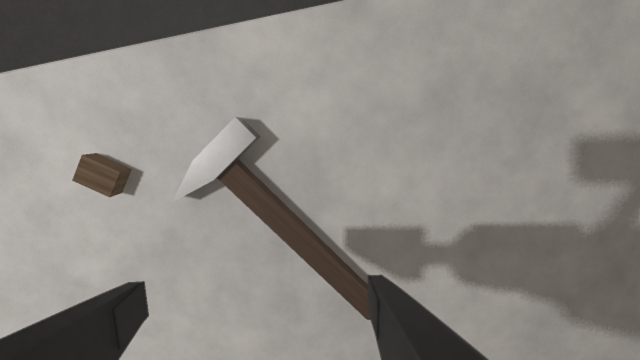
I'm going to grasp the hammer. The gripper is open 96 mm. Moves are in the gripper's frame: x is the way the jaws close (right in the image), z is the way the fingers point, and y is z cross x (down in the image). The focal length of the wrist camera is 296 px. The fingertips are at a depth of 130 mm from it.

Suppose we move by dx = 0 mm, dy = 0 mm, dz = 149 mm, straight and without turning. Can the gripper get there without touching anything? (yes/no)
no

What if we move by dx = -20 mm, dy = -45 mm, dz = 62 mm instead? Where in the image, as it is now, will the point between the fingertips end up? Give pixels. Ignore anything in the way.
(239, 173)

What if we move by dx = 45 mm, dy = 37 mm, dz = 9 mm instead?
(357, 350)

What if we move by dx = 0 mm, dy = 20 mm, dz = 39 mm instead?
(271, 289)

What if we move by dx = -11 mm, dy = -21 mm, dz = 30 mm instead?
(245, 226)
